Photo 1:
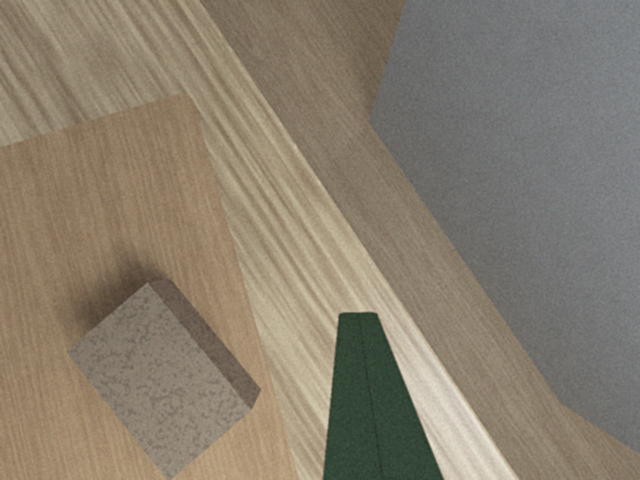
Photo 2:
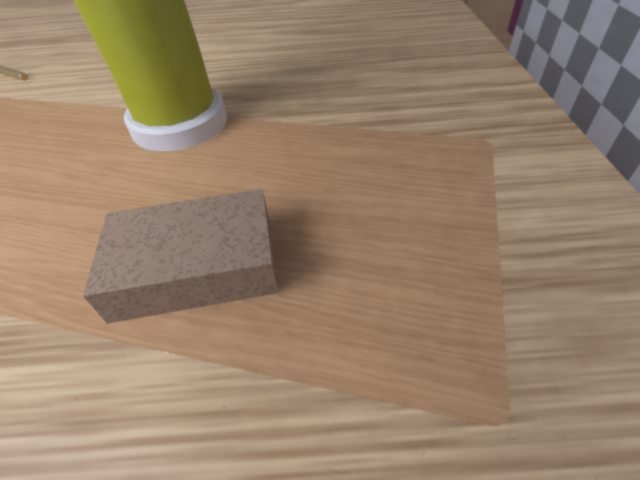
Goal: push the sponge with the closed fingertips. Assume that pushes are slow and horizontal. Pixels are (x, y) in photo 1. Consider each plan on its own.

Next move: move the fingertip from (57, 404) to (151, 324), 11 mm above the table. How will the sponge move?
It slides, and turns clockwise by about 35° (seen from above).

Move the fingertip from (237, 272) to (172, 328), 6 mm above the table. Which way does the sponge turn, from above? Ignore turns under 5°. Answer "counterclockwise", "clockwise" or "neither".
counterclockwise

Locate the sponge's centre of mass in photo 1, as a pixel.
(169, 371)

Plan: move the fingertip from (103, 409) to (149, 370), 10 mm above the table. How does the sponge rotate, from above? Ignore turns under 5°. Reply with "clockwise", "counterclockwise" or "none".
clockwise

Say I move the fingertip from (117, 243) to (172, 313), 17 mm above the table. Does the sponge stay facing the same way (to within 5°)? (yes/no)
no

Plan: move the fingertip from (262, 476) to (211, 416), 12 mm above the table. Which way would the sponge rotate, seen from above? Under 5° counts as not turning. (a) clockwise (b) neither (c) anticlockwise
b

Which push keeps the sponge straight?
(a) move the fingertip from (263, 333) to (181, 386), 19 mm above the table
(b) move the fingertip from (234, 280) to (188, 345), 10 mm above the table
(b)

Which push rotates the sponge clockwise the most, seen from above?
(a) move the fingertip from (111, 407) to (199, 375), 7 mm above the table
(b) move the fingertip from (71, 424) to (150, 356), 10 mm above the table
(b)

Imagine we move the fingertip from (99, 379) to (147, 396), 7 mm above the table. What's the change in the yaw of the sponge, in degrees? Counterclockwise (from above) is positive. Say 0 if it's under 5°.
10

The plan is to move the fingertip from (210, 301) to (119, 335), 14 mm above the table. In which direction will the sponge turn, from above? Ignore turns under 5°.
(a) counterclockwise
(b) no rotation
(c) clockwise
a
